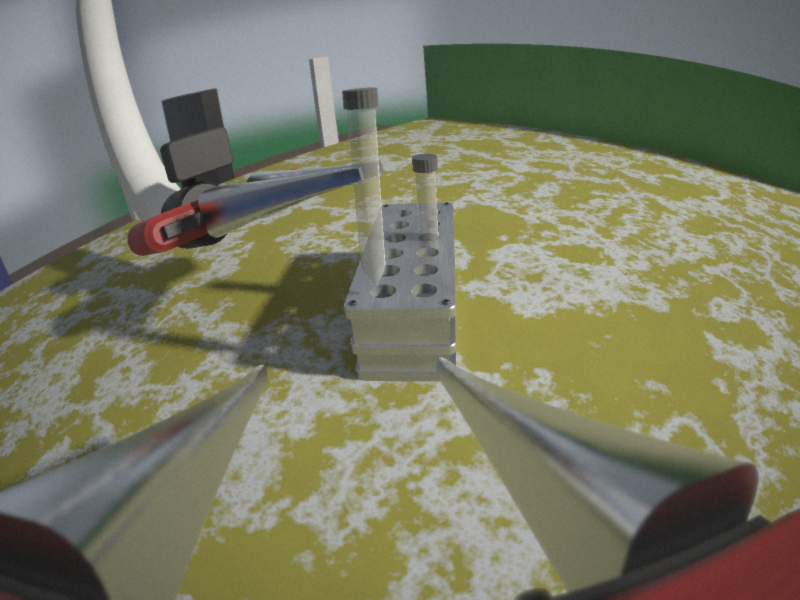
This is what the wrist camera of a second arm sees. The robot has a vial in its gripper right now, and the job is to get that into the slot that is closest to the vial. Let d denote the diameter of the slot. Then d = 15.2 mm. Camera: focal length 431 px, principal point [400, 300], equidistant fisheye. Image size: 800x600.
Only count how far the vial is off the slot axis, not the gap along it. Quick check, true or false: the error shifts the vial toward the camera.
True

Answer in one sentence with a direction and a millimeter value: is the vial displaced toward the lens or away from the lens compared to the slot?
It is displaced 2.8 mm toward the lens.

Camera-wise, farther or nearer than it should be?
Nearer

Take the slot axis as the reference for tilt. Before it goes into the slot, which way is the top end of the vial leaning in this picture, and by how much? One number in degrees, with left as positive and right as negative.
-2.0°

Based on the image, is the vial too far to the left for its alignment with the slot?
Yes

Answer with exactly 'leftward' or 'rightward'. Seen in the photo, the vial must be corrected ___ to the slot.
rightward
